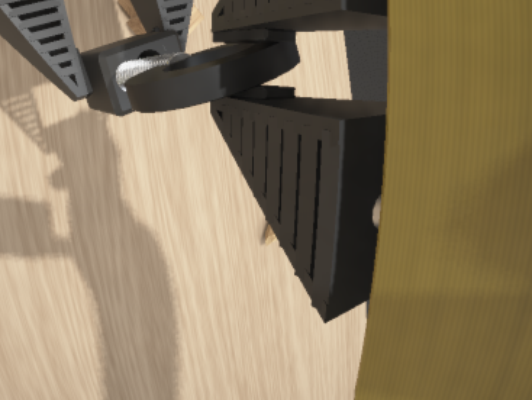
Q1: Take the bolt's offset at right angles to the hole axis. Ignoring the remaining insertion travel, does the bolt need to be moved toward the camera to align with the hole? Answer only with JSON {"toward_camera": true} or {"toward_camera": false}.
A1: {"toward_camera": false}
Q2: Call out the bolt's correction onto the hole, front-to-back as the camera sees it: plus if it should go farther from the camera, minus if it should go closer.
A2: +12 mm
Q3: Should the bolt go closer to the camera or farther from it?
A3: Farther
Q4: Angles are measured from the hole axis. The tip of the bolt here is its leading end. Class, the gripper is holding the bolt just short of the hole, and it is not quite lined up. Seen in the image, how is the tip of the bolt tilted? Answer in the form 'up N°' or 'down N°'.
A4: down 3°
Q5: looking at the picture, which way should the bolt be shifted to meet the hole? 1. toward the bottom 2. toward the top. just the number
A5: 2
